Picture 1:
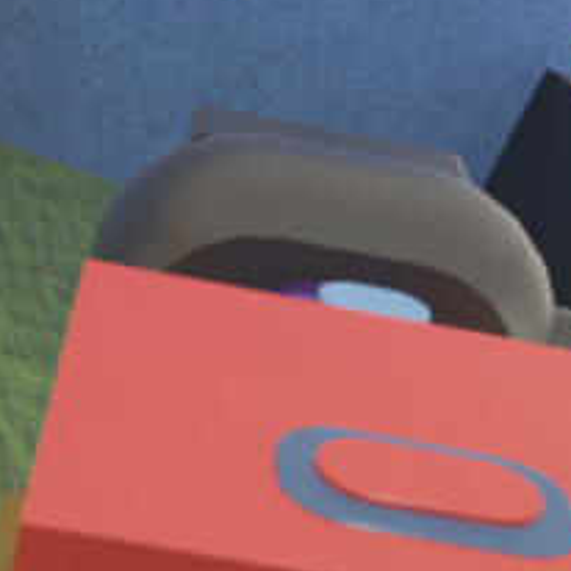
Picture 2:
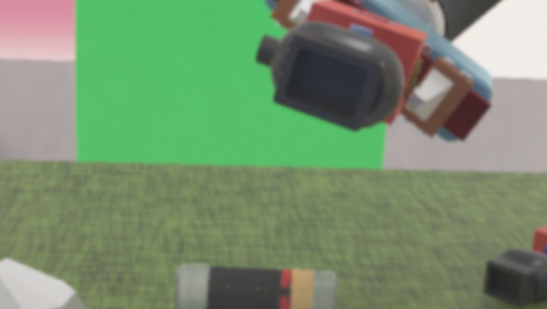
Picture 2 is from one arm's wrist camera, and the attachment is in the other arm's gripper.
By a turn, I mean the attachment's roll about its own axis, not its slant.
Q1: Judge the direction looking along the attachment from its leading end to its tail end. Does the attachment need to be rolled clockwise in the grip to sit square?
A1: Yes
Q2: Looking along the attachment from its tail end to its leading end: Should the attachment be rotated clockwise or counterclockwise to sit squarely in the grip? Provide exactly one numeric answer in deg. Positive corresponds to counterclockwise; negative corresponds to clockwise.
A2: 17.5
